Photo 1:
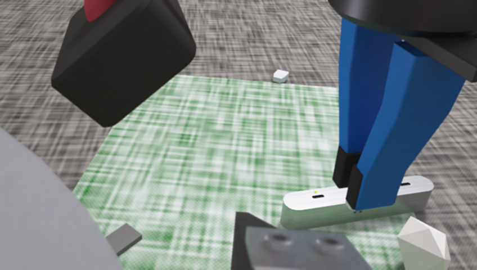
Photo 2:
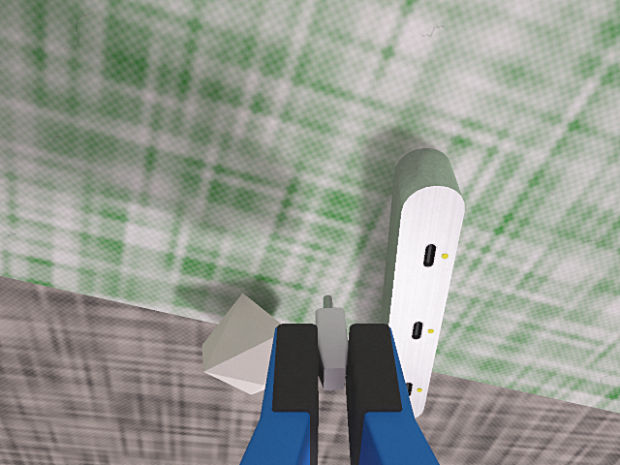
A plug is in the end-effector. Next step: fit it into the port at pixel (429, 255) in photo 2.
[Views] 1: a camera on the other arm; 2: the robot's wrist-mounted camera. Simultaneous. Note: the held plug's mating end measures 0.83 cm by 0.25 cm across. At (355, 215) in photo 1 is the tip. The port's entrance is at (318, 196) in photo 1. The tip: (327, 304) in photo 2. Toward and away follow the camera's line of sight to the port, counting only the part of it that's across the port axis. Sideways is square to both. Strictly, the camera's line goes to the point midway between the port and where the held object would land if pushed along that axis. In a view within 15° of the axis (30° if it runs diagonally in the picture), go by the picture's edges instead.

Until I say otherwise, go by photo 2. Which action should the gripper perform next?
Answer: Swing the plug's rear end 4° to the left, pivoting on its tip. Move the plug 30 mm to the right and 5 mm toward the viewer. Then guide it straight in.
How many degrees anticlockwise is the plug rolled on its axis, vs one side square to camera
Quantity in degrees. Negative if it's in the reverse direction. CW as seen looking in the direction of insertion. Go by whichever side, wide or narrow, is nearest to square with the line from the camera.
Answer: -5
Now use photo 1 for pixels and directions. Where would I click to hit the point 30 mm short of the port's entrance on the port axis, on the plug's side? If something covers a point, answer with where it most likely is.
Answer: (325, 160)
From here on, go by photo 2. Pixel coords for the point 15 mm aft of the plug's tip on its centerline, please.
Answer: (331, 347)
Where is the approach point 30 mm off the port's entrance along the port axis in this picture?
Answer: (448, 338)
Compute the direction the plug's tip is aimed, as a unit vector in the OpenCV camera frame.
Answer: [-0.05, -0.65, 0.76]
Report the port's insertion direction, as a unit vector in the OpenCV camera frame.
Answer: [0.02, -0.63, 0.77]
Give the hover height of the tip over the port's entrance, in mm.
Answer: 10 mm
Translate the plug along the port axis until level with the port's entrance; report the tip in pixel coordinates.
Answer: (327, 279)
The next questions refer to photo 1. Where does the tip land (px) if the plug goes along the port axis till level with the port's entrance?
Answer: (352, 226)
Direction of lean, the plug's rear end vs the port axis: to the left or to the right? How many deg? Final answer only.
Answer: Left, 1°
